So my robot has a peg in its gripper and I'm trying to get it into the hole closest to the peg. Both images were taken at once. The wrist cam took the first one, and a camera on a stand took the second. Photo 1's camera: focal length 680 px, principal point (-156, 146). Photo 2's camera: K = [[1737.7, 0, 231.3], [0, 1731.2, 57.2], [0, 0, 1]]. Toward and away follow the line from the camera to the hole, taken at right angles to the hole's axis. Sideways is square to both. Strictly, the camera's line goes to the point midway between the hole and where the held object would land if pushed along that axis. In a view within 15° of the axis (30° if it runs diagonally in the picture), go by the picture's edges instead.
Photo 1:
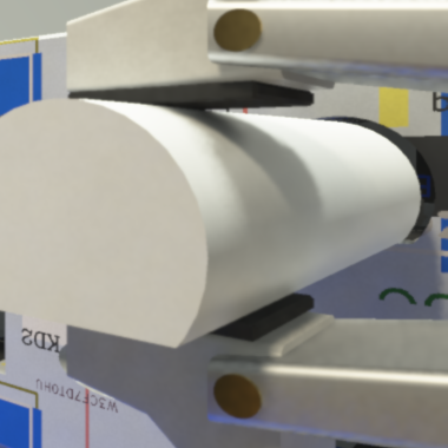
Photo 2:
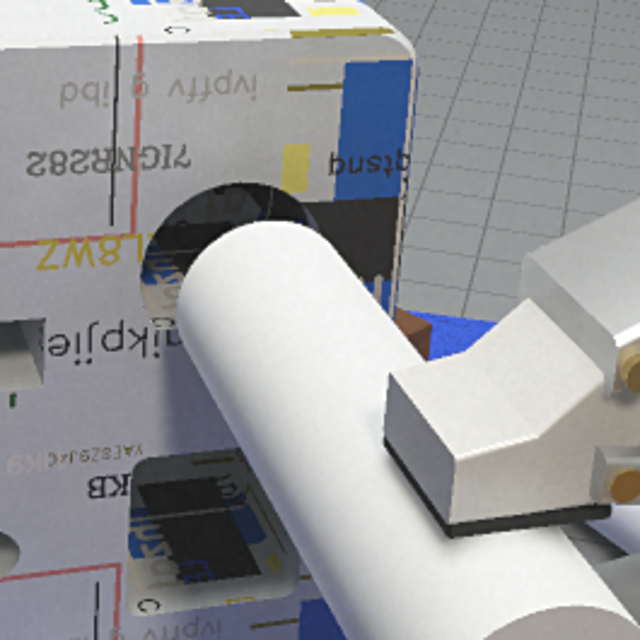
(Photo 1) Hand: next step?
It's lined up and straight, so push it straight in.
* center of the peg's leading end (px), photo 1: (327, 193)
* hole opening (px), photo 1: (336, 191)
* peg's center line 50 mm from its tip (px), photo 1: (246, 207)
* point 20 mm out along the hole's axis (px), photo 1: (311, 195)
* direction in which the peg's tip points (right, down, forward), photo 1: [0.74, 0.00, 0.67]
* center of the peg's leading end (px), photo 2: (262, 302)
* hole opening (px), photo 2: (233, 270)
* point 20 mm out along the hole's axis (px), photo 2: (267, 321)
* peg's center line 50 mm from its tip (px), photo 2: (364, 453)
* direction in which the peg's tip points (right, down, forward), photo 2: [-0.28, -0.32, 0.90]
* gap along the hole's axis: 0.0132 m
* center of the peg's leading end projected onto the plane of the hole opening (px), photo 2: (240, 269)
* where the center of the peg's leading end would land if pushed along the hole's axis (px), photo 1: (343, 191)
